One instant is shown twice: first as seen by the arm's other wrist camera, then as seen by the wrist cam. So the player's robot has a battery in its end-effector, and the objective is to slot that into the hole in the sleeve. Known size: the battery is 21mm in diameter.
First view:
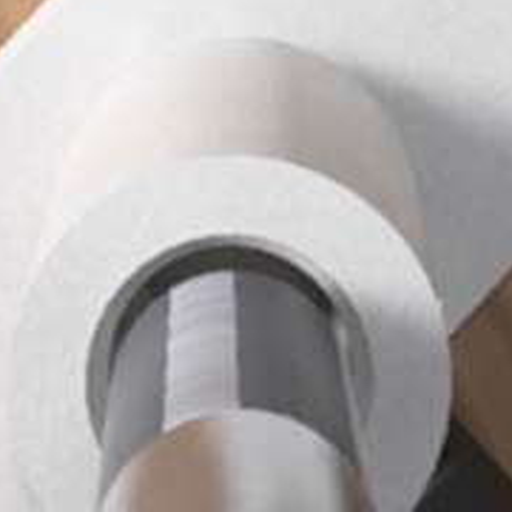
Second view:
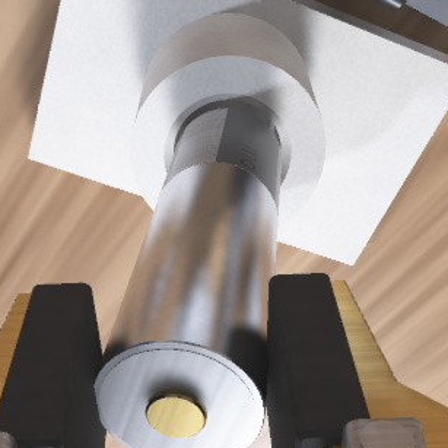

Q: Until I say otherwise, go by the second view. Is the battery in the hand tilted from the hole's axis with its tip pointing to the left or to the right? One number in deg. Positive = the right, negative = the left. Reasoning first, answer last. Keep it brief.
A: Tip at [228, 160]
50 mm back along its center line: [197, 310]
If it were straight, that would be at [232, 312]
The difference has a component of 35.0 px to the left
At about 7.07 px/mm, that's 35.0 / 7.07 = 5.0 mm
Its rear end leans asin(5.0 / 50) = 6° that way, so its tip points to the right
Answer: 6
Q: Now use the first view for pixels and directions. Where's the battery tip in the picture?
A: [230, 398]
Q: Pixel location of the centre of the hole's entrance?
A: [229, 381]
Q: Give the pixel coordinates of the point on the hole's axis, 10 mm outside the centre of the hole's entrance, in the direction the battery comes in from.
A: [226, 453]
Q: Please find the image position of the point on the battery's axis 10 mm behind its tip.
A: [232, 460]
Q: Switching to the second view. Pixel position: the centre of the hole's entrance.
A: [227, 157]
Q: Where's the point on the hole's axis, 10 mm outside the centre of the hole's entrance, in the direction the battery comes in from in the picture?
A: [227, 179]
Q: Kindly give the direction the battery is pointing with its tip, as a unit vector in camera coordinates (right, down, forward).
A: [0.14, -0.64, 0.76]
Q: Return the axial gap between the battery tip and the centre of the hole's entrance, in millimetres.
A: 2.0 mm
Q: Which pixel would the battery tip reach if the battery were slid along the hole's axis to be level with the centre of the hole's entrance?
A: [228, 156]
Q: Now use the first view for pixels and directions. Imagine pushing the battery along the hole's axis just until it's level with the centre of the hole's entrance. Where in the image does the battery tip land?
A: [231, 384]
